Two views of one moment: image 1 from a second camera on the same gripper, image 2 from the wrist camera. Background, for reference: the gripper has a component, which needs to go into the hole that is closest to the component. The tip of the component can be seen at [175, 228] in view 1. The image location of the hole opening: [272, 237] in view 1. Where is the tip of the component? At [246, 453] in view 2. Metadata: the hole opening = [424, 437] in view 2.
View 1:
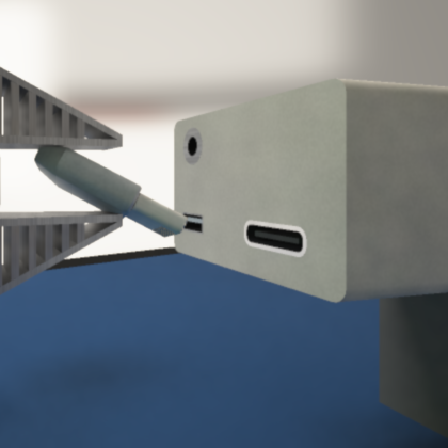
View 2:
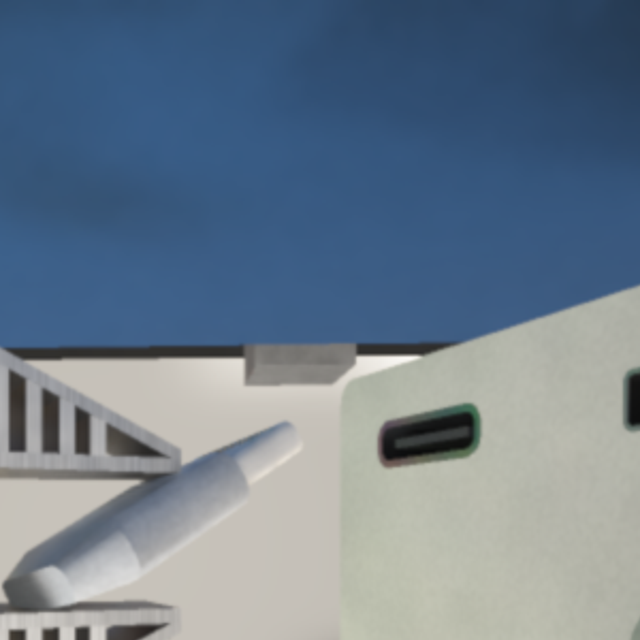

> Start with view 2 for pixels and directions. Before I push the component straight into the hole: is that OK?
No. Swing the component's tail end 25° toward the top of the picture and 24° to the far side, pivoting on its leading end. Turn it 6° clockwise, as seen from its tail end. Shift the component 2.8 mm toward the top of the picture. Then slide it straight in.
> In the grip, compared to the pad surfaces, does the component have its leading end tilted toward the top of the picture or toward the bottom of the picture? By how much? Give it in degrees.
28° up
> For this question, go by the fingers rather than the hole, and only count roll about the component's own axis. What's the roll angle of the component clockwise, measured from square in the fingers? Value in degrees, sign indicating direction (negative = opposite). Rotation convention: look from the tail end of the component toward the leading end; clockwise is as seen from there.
-11
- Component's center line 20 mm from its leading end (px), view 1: [99, 188]
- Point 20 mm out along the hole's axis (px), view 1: [200, 240]
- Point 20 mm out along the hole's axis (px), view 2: [291, 433]
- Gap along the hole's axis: 26.4 mm
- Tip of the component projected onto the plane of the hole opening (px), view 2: [424, 458]
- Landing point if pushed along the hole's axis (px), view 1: [272, 225]
